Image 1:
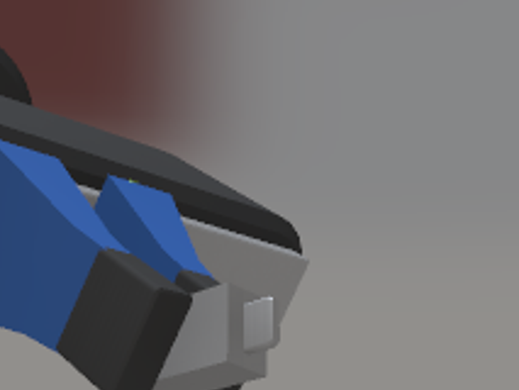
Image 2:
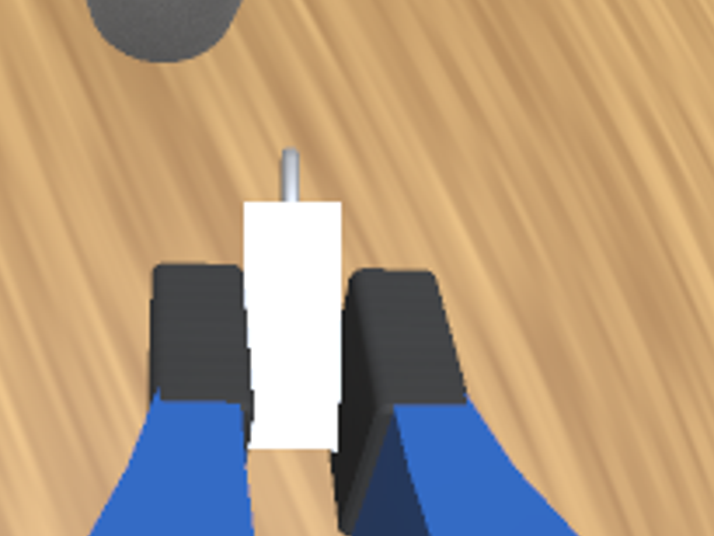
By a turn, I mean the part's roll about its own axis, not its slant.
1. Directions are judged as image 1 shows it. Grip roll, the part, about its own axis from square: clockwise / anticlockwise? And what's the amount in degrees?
clockwise, 7.1°
